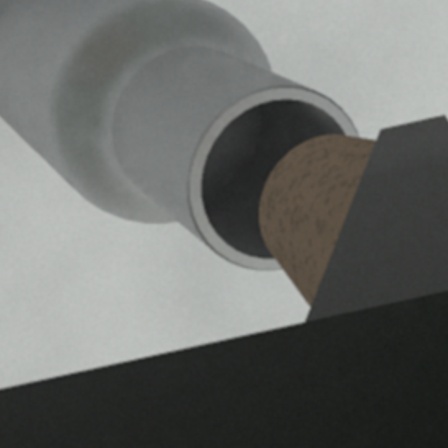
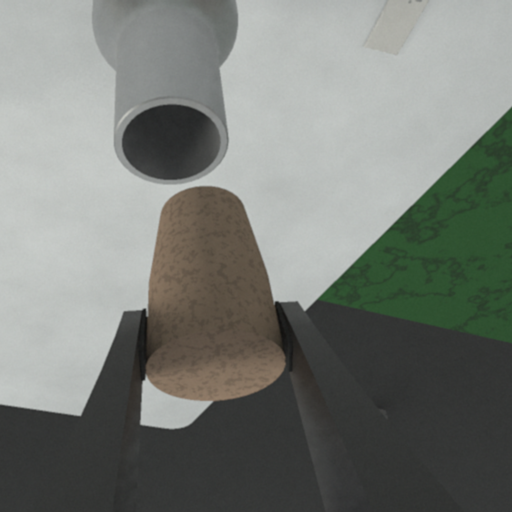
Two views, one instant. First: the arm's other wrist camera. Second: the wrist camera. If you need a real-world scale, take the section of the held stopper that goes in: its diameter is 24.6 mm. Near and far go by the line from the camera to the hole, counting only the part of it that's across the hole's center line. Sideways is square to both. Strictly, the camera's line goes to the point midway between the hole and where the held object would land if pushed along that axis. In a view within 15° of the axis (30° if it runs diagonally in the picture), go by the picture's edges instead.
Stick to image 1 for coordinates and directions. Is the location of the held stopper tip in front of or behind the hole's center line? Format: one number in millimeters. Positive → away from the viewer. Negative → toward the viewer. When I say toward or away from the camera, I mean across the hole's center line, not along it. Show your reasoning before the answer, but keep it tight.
Image 1: tip at [328, 206], hole at [280, 180]
Image 2: tip at [203, 216], hole at [171, 144]
Let g be the gap along the axis, d the offset away from image 1's camera, and s the offset downward in image 1
s ≈ -0.3 mm
In image 1 it looks 7.0 mm out along the axis: 0.46 g + 0.89 d = 7.0
In image 2 it looks 6.2 mm across the axis (right is positive): -0.78 d - 0.63 s = 6.2
Solving: g = 30.1 mm, d = -7.7 mm
=> -7.7
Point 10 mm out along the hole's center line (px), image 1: [307, 196]
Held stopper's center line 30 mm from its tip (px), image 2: [212, 329]
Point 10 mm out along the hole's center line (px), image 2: [172, 171]
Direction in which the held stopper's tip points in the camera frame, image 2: [-0.07, -0.78, 0.63]
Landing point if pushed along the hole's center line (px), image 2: [195, 129]
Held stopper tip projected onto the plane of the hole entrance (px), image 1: [241, 154]
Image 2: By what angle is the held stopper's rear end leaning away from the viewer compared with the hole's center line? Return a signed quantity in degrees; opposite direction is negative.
0
